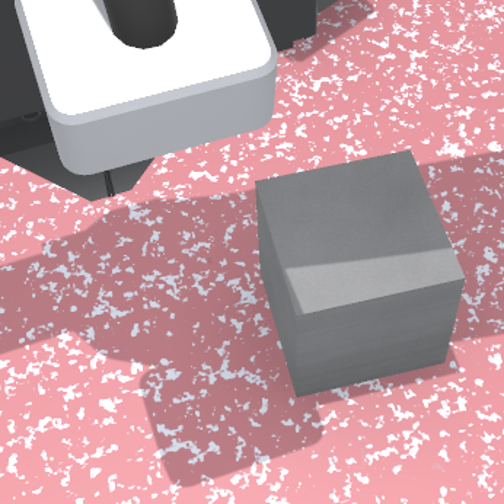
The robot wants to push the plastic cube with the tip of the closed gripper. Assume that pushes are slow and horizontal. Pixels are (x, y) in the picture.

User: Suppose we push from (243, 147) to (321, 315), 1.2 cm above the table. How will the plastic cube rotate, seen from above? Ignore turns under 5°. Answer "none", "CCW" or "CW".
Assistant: CCW
